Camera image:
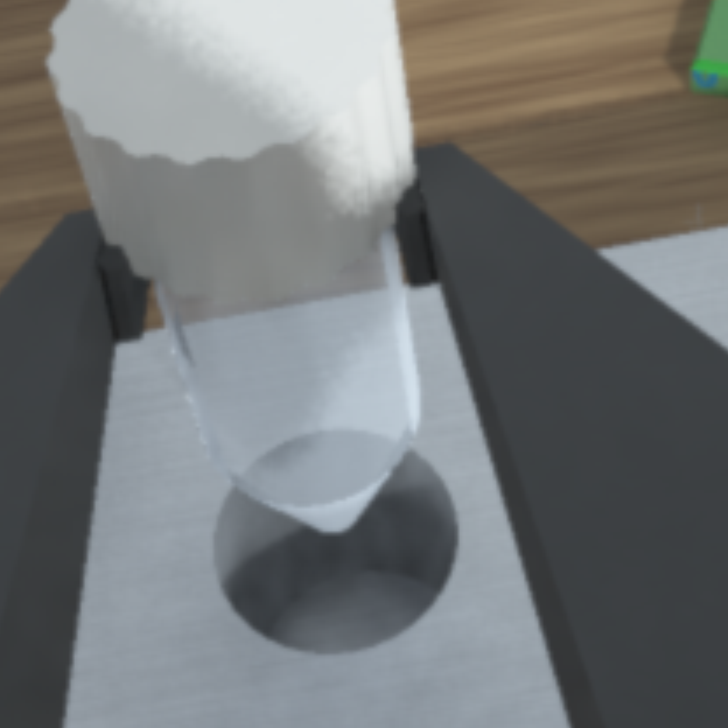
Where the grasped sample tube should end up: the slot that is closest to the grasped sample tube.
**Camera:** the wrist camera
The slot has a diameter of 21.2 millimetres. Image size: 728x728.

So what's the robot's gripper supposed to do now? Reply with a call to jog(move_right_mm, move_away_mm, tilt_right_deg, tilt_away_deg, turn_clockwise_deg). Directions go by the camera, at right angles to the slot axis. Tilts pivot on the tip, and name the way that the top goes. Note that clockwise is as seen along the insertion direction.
jog(-0.4, 0.0, 0, 0, 0)
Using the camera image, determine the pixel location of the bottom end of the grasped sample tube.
[333, 509]
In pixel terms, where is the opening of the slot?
[334, 536]
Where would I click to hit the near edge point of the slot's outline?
[361, 650]
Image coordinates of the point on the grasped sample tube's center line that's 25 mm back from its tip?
[293, 338]
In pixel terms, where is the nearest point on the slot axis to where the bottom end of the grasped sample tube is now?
[328, 509]
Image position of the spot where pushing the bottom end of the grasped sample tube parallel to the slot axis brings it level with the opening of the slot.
[339, 536]
